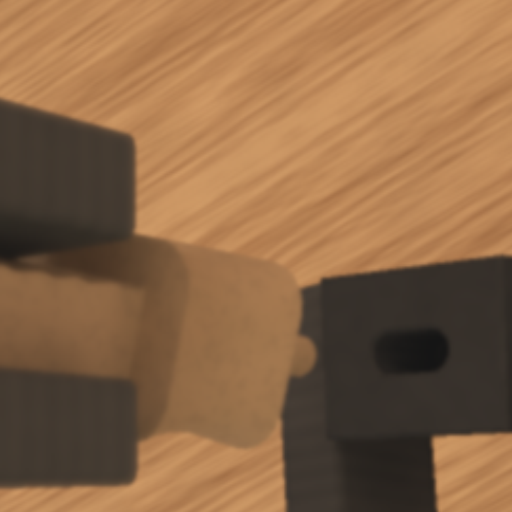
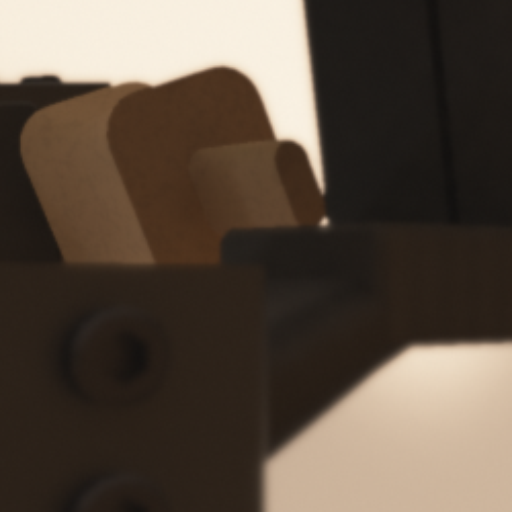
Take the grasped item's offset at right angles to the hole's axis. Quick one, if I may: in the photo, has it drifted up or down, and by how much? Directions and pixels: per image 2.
Down, 6.2 mm
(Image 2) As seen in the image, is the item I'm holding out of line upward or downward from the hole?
downward
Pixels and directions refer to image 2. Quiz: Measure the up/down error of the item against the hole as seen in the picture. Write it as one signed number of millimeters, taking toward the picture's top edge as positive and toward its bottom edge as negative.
-6.2 mm
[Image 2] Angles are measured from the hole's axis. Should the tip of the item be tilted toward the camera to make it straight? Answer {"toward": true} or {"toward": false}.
{"toward": false}
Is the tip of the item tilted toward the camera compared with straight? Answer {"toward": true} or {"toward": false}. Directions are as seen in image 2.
{"toward": true}
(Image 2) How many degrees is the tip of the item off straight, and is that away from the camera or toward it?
3°, toward the camera
